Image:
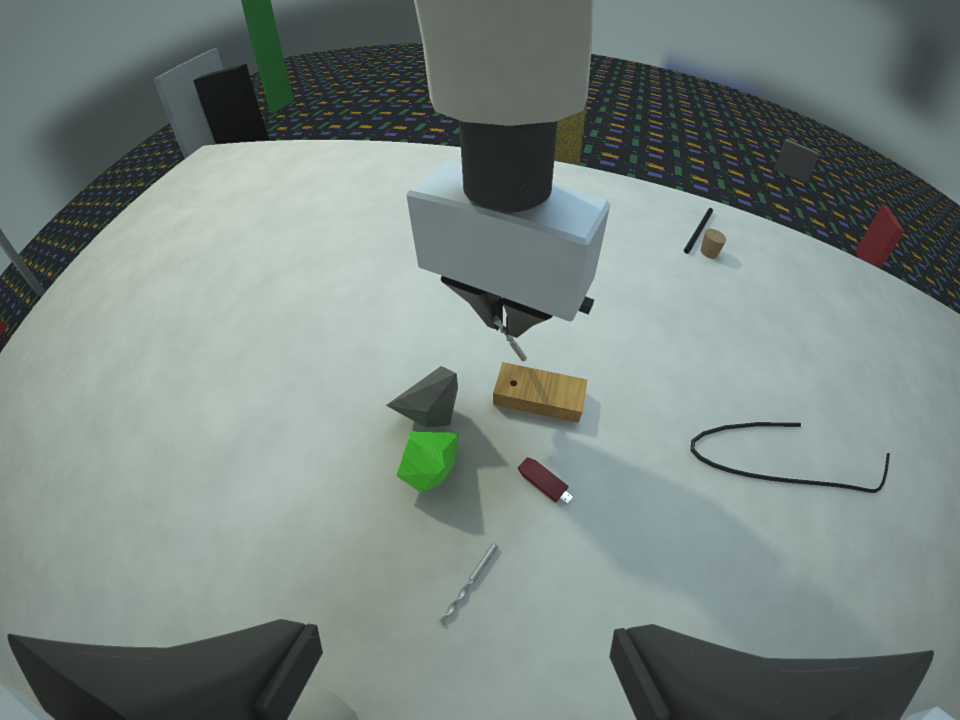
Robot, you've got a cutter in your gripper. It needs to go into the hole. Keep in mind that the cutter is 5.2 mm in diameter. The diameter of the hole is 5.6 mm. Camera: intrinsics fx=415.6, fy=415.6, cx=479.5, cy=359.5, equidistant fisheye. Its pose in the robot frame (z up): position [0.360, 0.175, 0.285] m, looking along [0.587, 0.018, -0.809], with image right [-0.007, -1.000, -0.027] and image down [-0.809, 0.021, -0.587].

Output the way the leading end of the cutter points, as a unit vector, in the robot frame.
[0.17, -0.35, -0.92]
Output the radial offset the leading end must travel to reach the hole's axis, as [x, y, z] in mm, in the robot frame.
[-16.9, 8.6, 0.0]
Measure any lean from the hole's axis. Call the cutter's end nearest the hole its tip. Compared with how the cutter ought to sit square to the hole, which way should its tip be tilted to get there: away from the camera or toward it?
Toward it
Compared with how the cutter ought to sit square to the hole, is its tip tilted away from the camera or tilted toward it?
Away from the camera
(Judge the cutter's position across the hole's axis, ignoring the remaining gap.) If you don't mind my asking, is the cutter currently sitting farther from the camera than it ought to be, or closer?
farther
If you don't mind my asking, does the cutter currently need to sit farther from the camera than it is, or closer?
closer
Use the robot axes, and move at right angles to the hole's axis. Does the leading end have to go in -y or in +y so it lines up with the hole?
+y
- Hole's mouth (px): x=513, y=383
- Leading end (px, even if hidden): x=524, y=358
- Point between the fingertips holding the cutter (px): x=504, y=329
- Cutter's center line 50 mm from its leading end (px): x=502, y=328
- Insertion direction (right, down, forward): [0.03, 0.59, 0.81]
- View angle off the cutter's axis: 29°
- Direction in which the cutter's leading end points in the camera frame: [0.38, 0.40, 0.84]
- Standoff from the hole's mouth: 8.4 mm
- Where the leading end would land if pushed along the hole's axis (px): x=523, y=364
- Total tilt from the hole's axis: 23°
